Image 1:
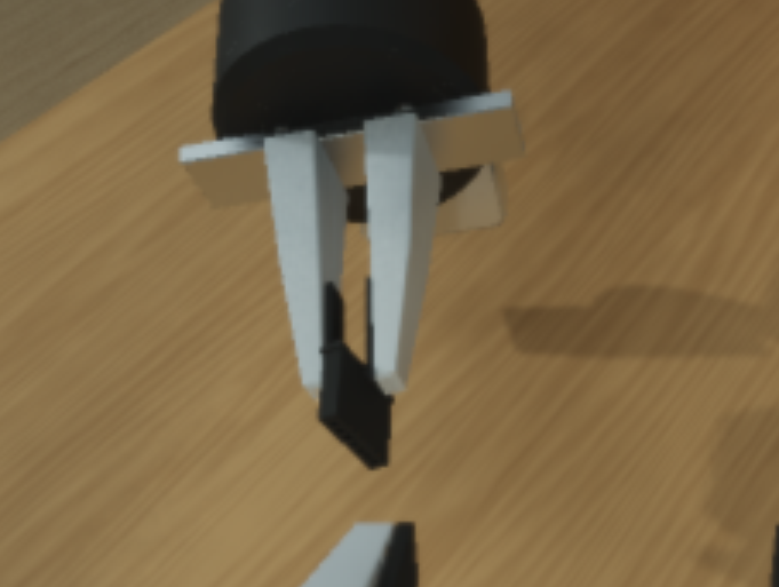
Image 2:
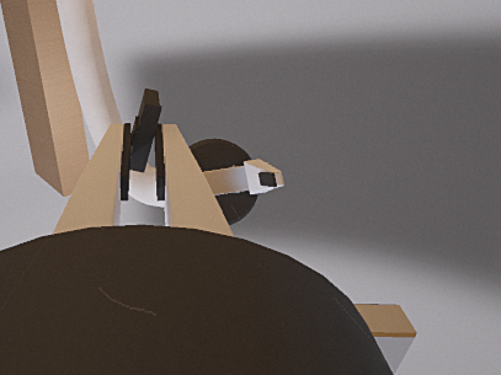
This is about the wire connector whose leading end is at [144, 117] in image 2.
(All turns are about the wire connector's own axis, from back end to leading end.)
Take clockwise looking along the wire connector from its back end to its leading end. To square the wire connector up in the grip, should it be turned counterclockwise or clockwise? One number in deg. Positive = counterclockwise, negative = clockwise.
13
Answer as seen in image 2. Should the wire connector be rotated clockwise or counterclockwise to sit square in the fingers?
counterclockwise
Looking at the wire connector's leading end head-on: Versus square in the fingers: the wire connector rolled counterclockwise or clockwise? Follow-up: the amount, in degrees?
13° counterclockwise
